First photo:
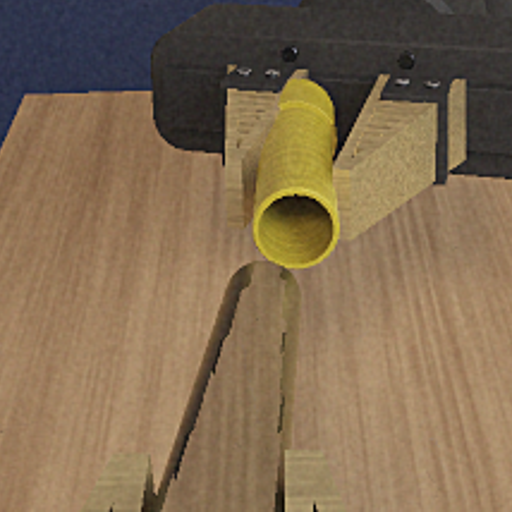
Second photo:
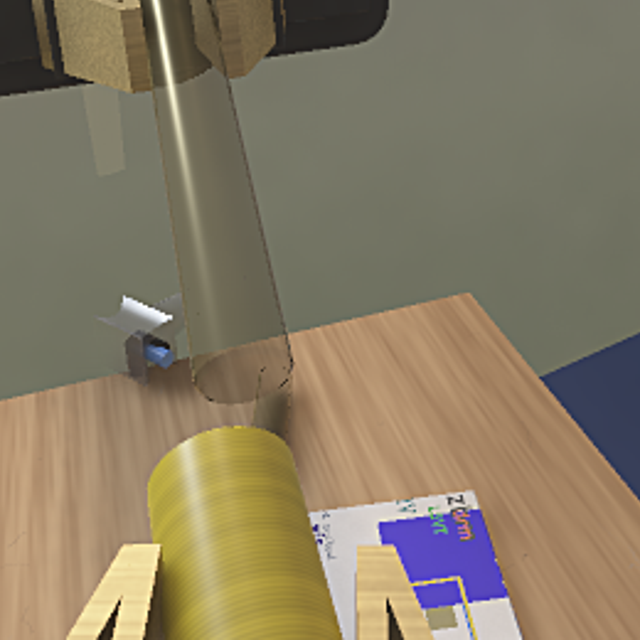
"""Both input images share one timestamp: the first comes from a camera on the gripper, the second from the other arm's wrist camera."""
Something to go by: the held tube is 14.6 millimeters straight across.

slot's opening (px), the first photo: [295, 229]
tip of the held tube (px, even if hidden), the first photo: [263, 298]
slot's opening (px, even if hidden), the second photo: [221, 476]
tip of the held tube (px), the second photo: [245, 380]
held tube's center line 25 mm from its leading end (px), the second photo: [219, 240]
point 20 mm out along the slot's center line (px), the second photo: [198, 358]
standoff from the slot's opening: 18 mm
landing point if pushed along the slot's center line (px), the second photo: [271, 488]
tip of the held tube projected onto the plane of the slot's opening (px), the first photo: [266, 250]
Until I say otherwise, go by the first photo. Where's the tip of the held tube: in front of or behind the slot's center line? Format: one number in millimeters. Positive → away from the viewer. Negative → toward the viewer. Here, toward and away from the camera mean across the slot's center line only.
5
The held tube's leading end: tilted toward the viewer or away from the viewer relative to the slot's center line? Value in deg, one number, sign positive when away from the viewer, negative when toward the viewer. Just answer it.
14
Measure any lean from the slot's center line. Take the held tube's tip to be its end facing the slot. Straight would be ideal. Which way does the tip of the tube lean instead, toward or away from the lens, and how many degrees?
Away from the lens, 14°
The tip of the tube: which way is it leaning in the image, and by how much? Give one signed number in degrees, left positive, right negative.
-2°
